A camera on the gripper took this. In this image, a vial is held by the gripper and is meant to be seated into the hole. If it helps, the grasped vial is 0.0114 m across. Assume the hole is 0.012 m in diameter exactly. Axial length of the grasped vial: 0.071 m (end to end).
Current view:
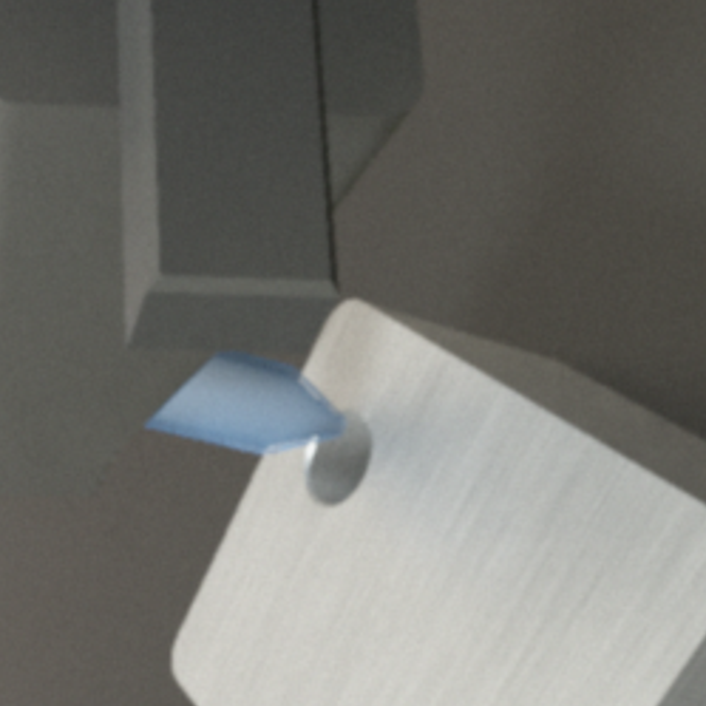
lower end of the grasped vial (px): (339, 426)
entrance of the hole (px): (337, 458)
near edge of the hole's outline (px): (366, 466)
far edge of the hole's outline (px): (309, 451)
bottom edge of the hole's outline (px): (323, 503)
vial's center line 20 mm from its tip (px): (213, 394)
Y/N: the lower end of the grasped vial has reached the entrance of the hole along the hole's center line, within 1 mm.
yes
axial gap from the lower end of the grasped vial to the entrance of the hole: 0.2 mm
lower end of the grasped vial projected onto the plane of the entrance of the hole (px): (340, 426)
